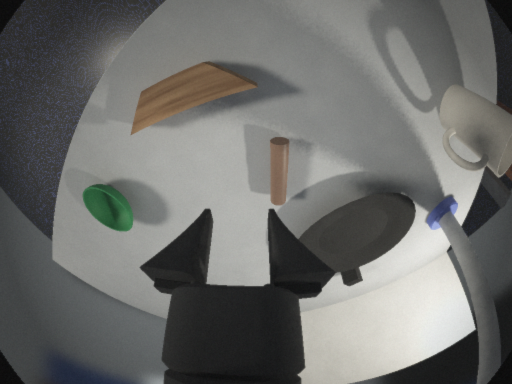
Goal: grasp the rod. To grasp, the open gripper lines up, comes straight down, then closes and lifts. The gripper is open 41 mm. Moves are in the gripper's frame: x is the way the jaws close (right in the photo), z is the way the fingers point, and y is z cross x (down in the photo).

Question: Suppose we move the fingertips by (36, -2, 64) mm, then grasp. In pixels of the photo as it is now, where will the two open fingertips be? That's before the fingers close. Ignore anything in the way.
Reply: (258, 164) and (299, 165)

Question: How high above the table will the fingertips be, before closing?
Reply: 18 mm

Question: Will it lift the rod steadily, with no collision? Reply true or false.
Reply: false

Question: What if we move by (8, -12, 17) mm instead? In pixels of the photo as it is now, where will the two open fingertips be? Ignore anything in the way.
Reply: (223, 187) and (278, 187)

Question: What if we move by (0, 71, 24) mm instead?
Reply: (225, 241) and (263, 241)

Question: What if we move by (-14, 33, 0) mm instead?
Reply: (203, 239) and (249, 240)

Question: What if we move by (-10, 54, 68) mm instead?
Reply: (219, 202) and (253, 202)
